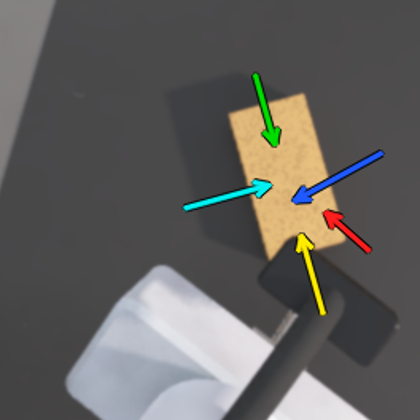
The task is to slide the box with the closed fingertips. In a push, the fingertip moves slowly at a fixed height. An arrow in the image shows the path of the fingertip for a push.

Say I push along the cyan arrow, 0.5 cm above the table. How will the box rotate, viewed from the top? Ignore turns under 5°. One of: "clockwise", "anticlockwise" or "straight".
straight
